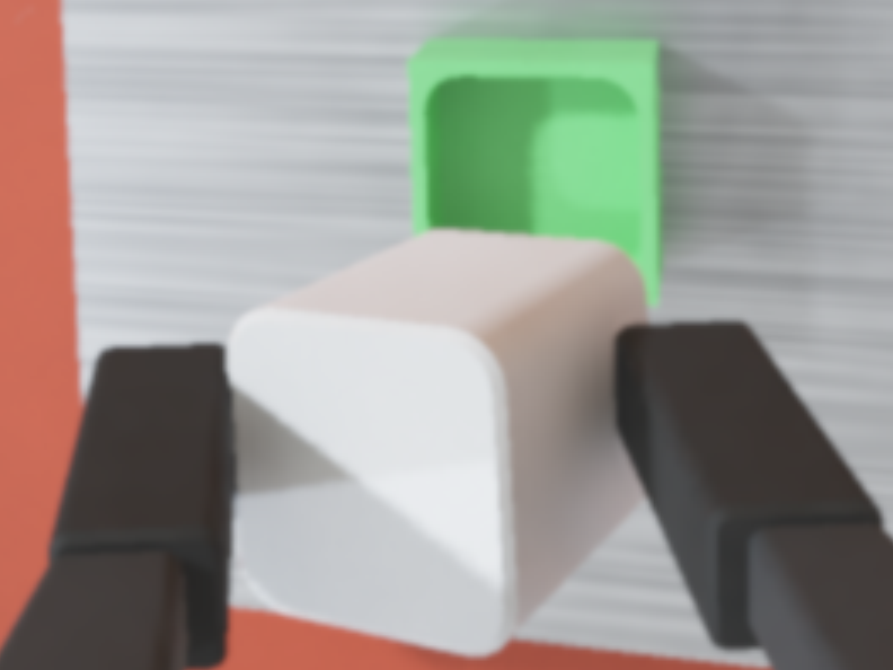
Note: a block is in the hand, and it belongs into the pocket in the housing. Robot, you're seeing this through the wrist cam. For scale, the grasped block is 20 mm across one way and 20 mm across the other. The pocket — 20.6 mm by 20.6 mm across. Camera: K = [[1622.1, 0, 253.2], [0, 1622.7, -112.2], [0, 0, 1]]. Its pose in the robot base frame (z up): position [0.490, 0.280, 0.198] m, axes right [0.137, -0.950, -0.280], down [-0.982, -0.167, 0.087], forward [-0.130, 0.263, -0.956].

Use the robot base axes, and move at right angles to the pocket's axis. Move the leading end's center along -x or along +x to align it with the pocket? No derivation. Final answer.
+x

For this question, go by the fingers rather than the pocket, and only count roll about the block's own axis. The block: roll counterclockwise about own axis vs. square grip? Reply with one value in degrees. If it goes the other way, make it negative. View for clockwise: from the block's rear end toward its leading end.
0

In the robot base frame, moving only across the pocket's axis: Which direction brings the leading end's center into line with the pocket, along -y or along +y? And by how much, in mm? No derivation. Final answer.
4.4 mm +y

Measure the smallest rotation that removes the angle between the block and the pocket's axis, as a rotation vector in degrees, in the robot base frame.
[16, -1, 0]

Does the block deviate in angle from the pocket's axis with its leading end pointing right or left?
right

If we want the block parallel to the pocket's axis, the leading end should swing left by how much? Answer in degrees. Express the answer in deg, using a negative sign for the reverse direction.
+16

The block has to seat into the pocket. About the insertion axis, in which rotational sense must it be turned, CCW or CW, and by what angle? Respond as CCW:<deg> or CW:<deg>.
CW:3

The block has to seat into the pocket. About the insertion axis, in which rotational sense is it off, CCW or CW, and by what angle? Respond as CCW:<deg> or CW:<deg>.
CCW:3

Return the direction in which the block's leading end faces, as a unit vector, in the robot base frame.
[-0.01, -0.28, -0.96]

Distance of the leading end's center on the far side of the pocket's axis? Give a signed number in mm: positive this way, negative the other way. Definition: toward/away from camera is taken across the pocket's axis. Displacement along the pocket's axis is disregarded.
+3.8

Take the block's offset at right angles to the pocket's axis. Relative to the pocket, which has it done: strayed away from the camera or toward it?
away

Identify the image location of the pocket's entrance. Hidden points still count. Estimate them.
(530, 181)

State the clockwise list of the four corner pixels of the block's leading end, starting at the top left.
(413, 233), (639, 250), (653, 504), (425, 467)

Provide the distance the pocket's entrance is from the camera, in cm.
16.2 cm

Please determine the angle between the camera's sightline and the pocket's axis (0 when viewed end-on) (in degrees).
16

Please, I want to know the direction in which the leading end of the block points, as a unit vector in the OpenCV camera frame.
[0.54, -0.02, 0.84]

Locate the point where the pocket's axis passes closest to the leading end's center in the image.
(481, 291)

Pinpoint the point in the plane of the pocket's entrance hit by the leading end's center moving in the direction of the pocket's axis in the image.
(568, 237)
